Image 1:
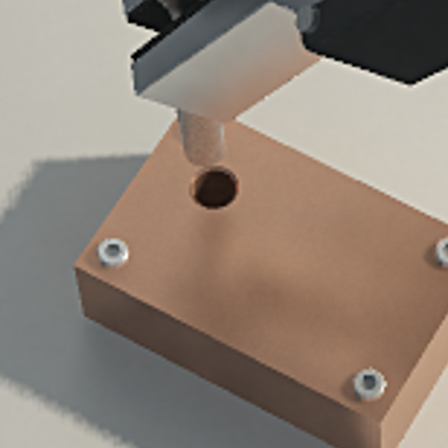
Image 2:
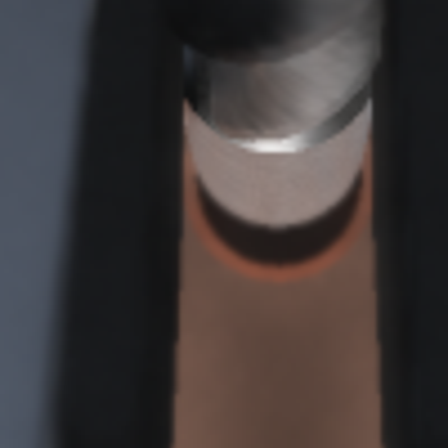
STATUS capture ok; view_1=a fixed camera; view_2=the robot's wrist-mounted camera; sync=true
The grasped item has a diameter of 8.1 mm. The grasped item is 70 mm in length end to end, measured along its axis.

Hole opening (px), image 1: [213, 187]
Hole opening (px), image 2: [278, 177]
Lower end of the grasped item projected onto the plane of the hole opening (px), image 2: [279, 160]
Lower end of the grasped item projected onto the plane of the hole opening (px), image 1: [209, 187]
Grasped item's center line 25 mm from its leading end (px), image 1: [193, 81]
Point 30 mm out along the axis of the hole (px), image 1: [203, 107]
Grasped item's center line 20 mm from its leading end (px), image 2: [277, 75]
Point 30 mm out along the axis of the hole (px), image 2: [274, 118]
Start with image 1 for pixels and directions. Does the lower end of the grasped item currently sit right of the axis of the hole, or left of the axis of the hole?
Left
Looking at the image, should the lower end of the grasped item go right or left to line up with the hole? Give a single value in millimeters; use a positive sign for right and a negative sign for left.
1
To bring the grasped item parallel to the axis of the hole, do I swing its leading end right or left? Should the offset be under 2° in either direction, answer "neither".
neither
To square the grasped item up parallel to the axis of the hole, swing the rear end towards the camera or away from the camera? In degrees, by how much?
0°
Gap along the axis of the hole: 14 mm
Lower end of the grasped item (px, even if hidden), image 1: [205, 150]
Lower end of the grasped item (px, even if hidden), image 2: [277, 133]
